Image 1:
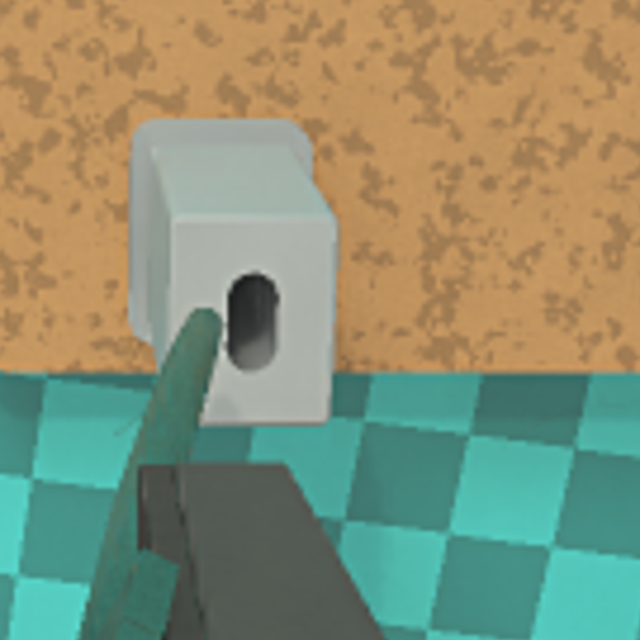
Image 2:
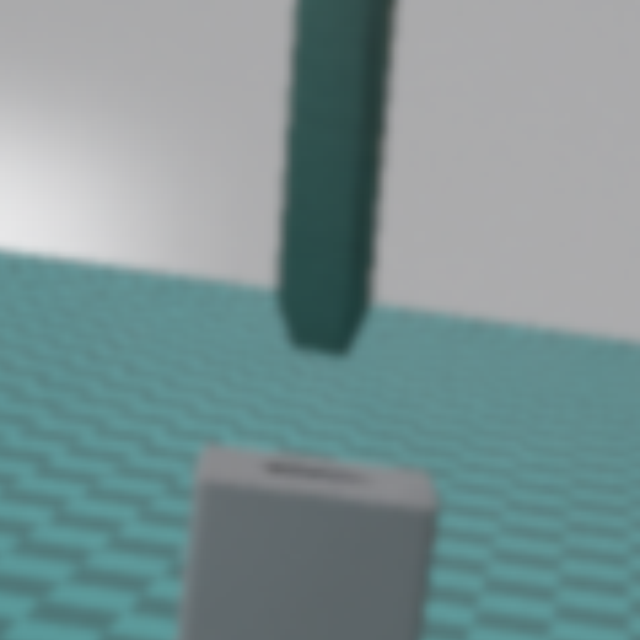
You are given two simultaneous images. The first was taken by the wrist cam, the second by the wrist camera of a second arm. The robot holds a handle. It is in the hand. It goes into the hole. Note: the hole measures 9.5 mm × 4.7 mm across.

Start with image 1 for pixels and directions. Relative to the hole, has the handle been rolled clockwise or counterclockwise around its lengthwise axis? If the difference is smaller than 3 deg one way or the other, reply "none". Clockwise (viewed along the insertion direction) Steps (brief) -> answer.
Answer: Across its leading end, its midline runs from [184, 336] to [205, 346]
Matched to the hole, that would run from [183, 340] to [206, 341]
So it's rolled about 25° clockwise
Answer: clockwise
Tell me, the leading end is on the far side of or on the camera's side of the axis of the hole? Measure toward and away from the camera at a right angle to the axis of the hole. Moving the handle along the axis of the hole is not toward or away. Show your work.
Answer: Image 1: leading end at [194, 341], hole at [252, 322]
Image 2: leading end at [319, 350], hole at [318, 473]
Let g be the gap along the axis, d the offset away from image 1's camera, and s the offset to the right in image 1
s ≈ -5.4 mm
In image 1 it looks -0.3 mm out along the axis: 0.28 g + 0.96 d + 0.05 s = -0.3
In image 2 it looks 9.9 mm out along the axis: 0.98 g + 0.06 d + 0.17 s = 9.9
Solving: g = 11.2 mm, d = -3.3 mm
Answer: camera's side
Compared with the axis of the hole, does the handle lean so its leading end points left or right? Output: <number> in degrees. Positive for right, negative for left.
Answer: 7
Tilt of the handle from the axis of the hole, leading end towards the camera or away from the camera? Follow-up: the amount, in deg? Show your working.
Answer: Leading end at [194, 341]
50 mm back along its center line: [144, 500]
If it were straight, that would be at [250, 543]
The difference has a component of 69.5 px towards the camera
At about 14.23 px/mm, that's 69.5 / 14.23 = 4.9 mm
Its back end leans asin(4.9 / 50) = 6° that way, so its leading end points away from the camera
Answer: 6 deg away
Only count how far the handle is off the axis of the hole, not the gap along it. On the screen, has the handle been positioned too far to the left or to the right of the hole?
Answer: It has been positioned too far to the left.
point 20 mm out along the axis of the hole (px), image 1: [275, 384]
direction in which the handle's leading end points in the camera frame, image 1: [0.16, -0.25, 0.95]
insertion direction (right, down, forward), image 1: [0.02, -0.31, 0.95]
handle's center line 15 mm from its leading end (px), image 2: [333, 164]
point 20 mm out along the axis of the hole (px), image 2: [348, 236]
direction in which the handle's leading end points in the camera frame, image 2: [-0.08, 0.92, 0.39]
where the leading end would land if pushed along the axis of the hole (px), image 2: [302, 485]
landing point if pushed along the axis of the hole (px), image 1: [186, 309]
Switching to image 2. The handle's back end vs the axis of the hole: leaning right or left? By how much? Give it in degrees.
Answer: 3 deg left
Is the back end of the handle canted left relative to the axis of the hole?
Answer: yes
